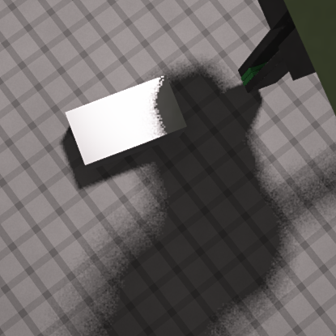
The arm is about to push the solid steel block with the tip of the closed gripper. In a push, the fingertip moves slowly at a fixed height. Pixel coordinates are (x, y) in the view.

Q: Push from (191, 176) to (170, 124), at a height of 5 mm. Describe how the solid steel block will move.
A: It slides, and turns counterclockwise by about 20° (seen from above).
